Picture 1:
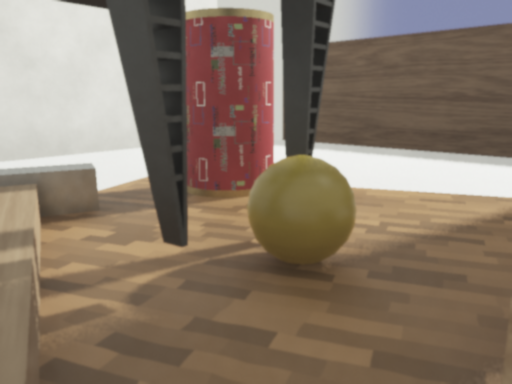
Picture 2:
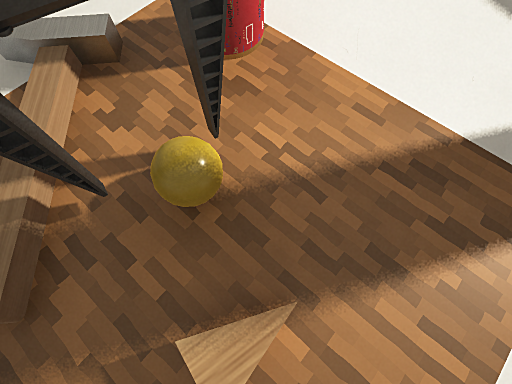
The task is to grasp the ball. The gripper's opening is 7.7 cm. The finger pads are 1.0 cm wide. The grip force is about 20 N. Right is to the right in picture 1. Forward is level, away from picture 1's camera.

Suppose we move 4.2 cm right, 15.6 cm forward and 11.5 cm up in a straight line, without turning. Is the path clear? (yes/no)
yes
